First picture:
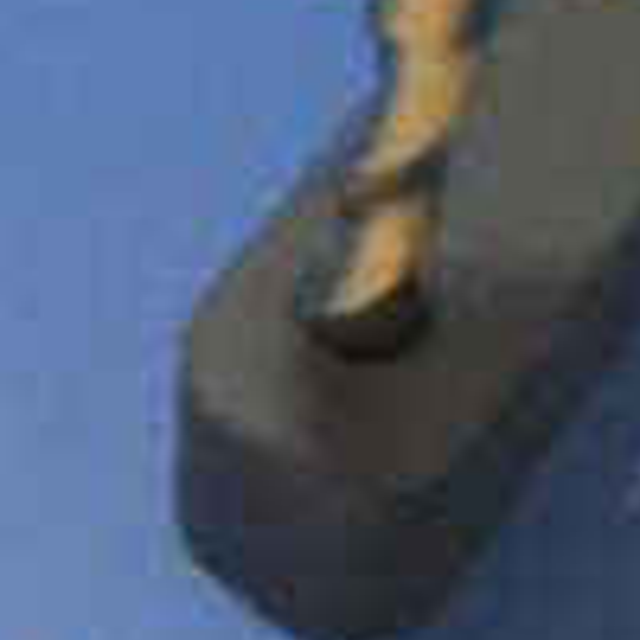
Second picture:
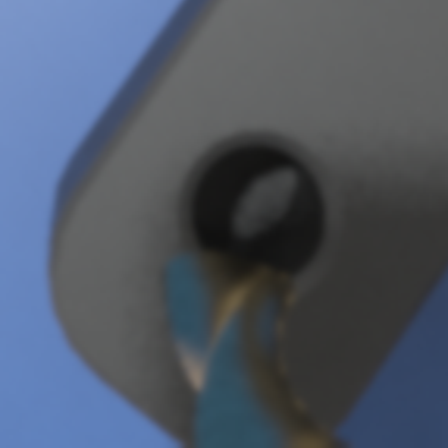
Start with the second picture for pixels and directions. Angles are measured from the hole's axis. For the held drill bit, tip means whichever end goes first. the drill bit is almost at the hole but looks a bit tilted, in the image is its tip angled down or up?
its tip is angled up.

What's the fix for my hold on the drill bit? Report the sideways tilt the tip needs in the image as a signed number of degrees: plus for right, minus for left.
2°

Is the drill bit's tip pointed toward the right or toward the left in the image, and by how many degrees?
Toward the left, 2°

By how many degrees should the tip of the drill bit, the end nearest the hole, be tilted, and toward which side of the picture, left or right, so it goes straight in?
2° to the right

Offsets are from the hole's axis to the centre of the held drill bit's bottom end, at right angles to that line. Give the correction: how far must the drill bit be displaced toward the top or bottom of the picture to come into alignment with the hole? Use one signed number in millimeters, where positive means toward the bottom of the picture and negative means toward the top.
-3.7 mm

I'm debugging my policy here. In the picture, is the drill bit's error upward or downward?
Downward

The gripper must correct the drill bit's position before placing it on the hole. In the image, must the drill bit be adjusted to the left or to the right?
To the right

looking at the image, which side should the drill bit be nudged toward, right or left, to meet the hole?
right

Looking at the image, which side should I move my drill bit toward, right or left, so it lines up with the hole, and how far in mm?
Right, 2.8 mm
